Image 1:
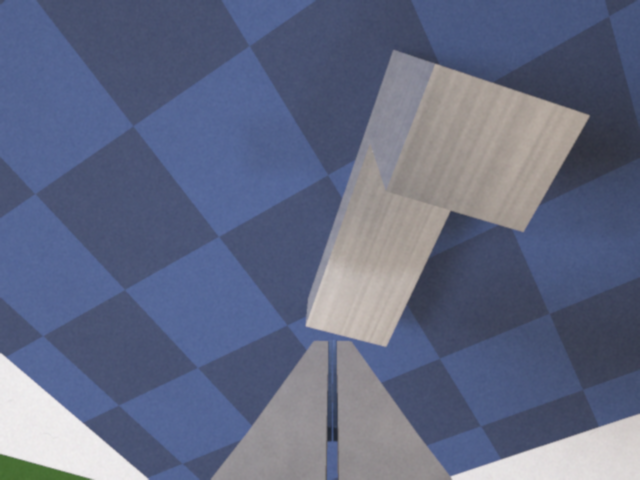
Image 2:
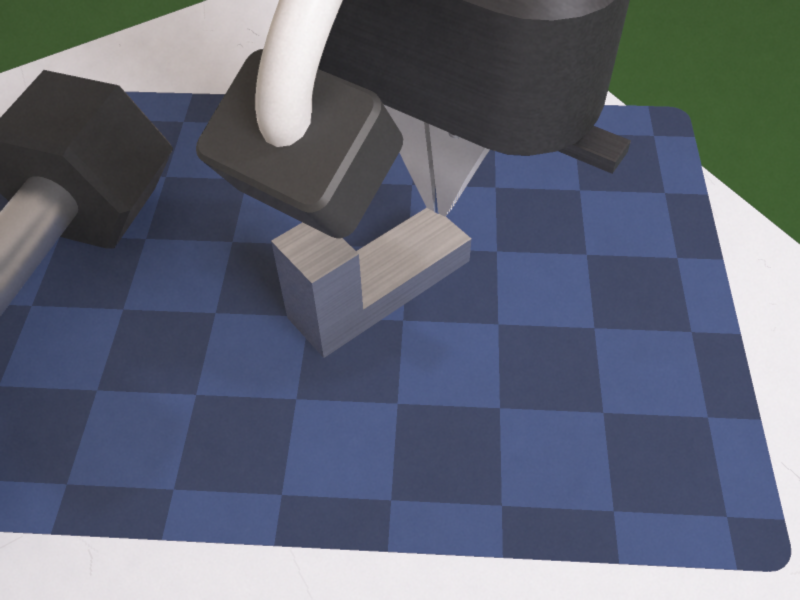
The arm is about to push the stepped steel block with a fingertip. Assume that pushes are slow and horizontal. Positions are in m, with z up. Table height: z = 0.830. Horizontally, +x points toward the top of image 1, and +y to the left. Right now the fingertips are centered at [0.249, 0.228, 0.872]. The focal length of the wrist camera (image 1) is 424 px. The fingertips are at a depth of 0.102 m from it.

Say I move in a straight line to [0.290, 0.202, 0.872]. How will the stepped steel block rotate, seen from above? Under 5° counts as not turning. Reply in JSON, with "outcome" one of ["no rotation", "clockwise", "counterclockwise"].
{"outcome": "no rotation"}
